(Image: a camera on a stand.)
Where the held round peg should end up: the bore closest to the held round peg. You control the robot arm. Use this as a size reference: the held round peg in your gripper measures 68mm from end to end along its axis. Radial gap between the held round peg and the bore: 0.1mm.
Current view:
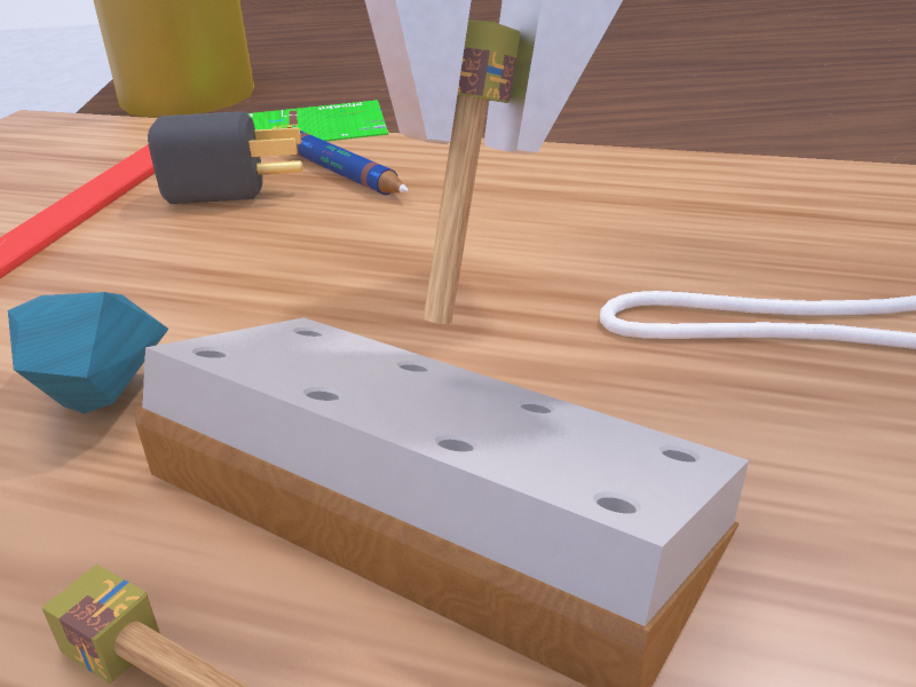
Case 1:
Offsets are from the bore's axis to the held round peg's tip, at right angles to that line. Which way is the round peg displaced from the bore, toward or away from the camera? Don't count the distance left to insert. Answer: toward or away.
toward
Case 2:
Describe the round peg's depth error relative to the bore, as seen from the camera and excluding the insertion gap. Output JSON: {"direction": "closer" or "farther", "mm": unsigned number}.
{"direction": "closer", "mm": 9}
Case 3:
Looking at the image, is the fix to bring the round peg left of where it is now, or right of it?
The fix is to bring it left.
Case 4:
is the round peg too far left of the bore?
no
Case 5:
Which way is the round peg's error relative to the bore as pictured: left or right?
Right
